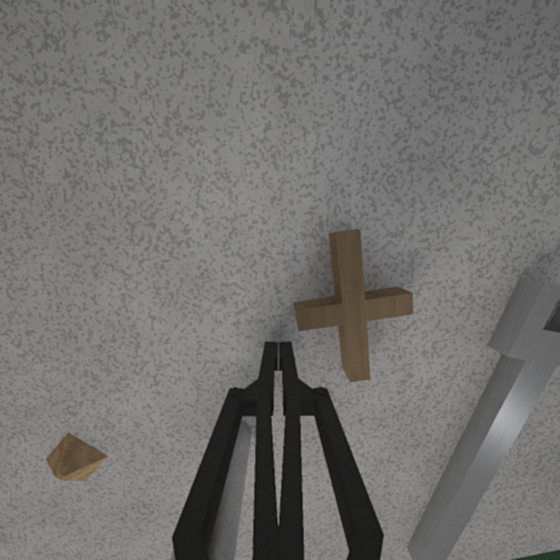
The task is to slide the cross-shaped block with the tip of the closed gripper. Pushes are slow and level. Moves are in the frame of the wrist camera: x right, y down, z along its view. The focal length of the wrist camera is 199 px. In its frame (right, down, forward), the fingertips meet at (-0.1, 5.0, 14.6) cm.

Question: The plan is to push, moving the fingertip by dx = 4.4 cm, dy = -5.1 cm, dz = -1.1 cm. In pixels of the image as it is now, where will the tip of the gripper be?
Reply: (342, 278)

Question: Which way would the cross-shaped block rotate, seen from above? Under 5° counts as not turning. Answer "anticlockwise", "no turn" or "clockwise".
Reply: clockwise
